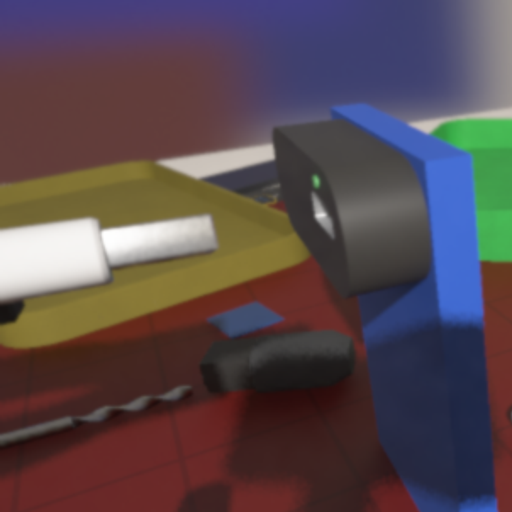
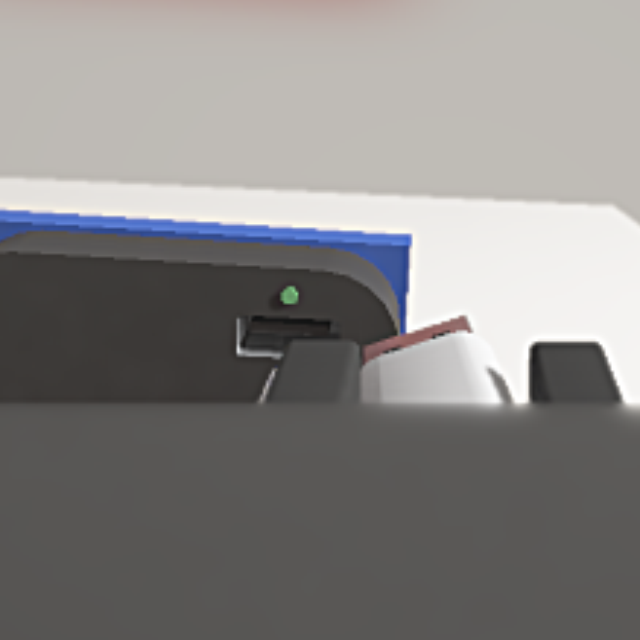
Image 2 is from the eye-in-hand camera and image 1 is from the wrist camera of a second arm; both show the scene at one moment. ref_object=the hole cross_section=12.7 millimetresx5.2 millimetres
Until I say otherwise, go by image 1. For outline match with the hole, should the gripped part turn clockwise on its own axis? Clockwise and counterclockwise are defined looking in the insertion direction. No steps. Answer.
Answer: Yes

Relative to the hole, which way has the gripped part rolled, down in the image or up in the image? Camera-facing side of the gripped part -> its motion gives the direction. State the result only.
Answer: Up

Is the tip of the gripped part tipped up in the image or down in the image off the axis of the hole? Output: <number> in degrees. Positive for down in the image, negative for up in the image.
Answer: 1

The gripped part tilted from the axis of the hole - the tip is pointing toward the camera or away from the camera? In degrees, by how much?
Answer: Away, 3°

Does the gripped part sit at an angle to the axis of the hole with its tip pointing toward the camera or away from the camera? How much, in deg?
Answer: Away, 3°

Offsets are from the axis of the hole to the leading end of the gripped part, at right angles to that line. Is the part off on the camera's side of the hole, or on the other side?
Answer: the camera's side

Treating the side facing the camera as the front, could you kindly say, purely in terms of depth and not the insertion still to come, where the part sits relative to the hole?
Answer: In front of it

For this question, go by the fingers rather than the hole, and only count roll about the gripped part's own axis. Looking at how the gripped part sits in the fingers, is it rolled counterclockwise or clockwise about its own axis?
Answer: Counterclockwise

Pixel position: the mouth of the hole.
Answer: x=322, y=213

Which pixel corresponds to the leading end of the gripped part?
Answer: x=211, y=235

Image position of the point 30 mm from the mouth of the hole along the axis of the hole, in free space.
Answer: x=113, y=251

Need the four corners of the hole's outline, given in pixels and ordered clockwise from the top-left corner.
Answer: x=311, y=189, x=329, y=208, x=334, y=239, x=316, y=218

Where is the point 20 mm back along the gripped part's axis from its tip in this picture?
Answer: x=26, y=264

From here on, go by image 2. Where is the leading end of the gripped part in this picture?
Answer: x=420, y=349

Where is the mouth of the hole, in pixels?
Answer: x=288, y=338

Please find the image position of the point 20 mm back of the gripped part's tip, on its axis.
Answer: x=431, y=402

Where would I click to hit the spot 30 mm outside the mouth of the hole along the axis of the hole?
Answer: x=259, y=421

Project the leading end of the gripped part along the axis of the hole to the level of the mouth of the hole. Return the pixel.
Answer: x=419, y=308

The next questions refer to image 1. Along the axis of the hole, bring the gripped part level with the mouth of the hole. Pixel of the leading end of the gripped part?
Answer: x=343, y=211
